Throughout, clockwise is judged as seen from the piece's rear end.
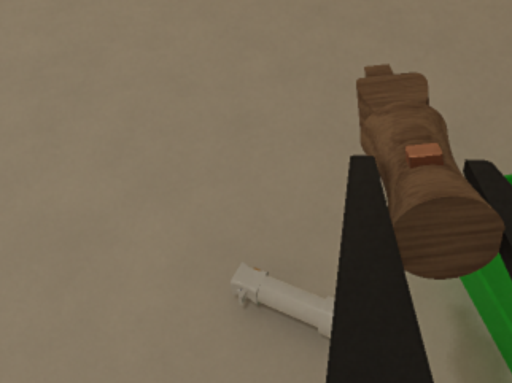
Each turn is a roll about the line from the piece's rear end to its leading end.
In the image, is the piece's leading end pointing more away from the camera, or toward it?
Away
